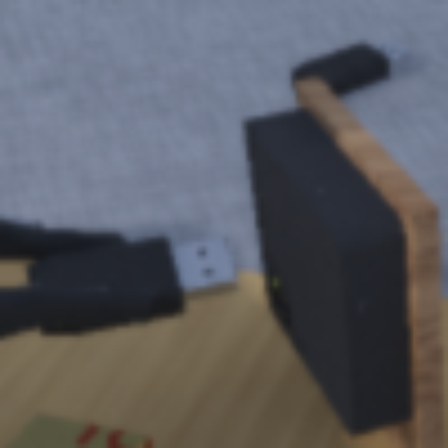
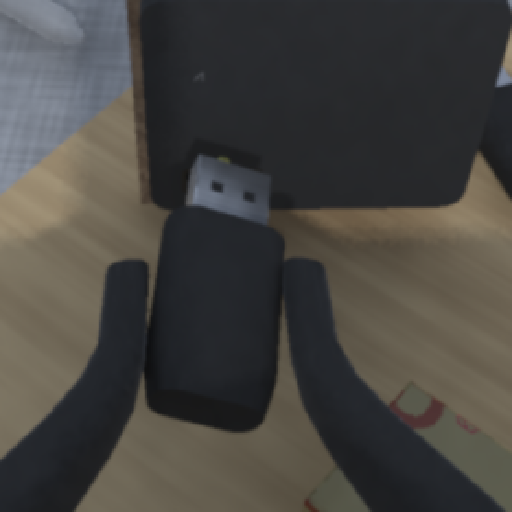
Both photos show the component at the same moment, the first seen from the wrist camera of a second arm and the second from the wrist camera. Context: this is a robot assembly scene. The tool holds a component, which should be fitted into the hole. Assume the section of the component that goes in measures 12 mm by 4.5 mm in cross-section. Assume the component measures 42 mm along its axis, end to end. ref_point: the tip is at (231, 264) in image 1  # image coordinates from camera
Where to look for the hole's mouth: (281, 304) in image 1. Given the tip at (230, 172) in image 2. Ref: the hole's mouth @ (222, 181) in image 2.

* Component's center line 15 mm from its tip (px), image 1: (162, 277)
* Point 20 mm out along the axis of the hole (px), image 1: (196, 327)
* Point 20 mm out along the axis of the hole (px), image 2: (225, 275)
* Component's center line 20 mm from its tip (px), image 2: (220, 276)
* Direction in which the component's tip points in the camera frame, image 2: [0.10, -0.74, 0.66]
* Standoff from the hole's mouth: 10.0 mm
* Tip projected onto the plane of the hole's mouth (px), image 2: (229, 125)
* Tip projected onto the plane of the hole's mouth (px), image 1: (275, 253)

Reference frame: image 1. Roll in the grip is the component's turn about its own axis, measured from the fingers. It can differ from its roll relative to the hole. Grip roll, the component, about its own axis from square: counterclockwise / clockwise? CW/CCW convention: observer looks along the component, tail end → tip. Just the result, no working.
Clockwise

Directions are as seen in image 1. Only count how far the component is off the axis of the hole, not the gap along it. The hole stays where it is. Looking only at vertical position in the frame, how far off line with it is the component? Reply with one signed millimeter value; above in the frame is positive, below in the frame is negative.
+11.3 mm

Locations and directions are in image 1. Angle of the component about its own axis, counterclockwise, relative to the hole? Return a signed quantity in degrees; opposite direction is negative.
-19.8

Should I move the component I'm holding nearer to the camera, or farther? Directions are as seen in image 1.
I should move it farther.

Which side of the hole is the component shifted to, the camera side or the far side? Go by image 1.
The camera side, 8.5 mm.

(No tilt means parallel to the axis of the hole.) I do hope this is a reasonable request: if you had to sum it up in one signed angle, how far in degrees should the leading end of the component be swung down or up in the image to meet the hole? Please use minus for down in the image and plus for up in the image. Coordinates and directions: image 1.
+3.5°

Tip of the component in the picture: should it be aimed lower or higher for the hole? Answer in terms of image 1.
higher

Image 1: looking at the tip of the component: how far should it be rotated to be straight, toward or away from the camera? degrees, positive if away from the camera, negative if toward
+4.9°
